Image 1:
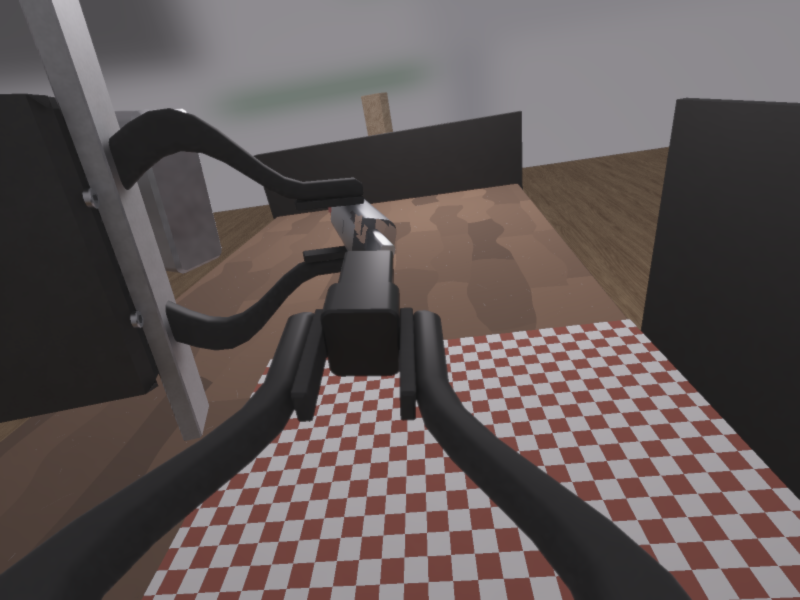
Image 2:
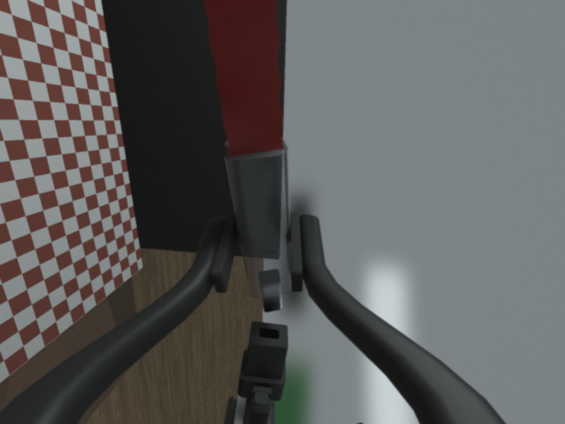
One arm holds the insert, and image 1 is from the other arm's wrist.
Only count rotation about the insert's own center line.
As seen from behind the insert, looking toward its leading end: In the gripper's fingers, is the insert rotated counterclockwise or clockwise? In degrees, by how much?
12° counterclockwise

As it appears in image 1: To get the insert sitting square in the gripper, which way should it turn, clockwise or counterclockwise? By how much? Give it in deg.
12° counterclockwise
